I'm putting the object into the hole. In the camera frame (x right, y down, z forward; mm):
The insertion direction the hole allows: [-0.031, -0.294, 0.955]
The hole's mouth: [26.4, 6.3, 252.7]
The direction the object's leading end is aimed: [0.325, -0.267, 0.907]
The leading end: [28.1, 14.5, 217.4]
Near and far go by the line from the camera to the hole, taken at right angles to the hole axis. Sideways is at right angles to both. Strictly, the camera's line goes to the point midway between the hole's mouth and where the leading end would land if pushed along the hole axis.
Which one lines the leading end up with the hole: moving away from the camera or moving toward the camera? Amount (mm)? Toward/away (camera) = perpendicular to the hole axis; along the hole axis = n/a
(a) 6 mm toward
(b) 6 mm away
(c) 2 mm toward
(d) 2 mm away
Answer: d
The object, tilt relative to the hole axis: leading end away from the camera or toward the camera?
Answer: away
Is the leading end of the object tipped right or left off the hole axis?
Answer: right
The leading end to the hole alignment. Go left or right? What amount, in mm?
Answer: left, 2 mm
